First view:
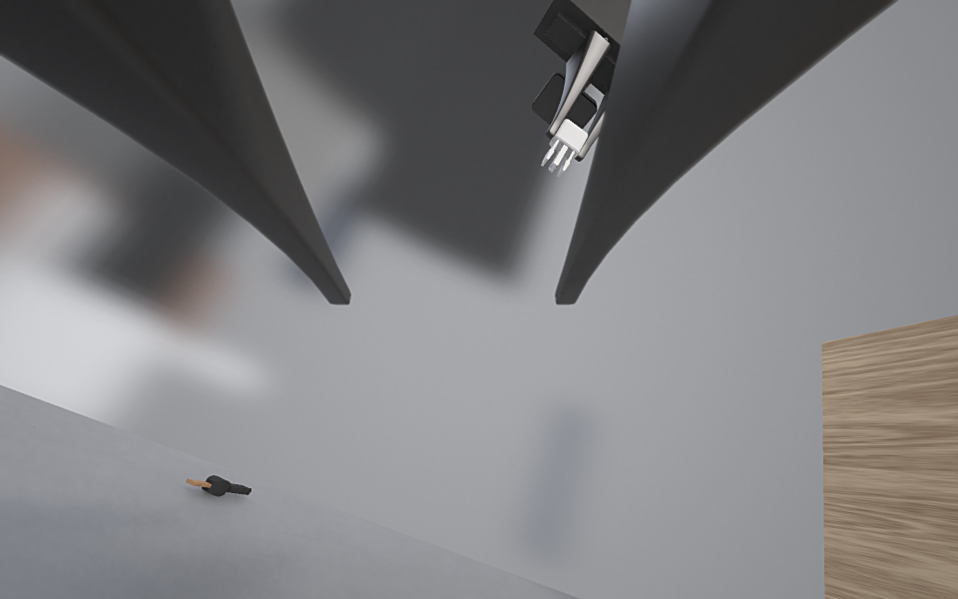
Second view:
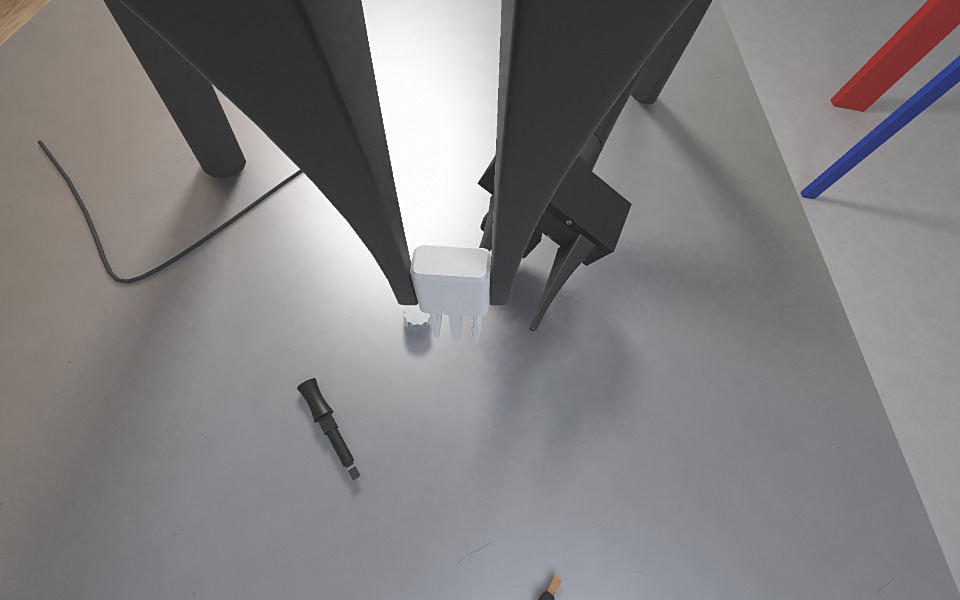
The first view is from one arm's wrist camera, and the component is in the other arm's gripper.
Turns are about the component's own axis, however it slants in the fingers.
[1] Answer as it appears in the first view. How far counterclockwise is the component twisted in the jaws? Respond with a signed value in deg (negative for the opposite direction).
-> 4

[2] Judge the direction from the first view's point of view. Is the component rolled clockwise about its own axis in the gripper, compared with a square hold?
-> No

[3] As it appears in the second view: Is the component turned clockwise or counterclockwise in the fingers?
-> Clockwise

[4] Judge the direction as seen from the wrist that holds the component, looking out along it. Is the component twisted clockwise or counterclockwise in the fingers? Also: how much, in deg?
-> 4 degrees clockwise
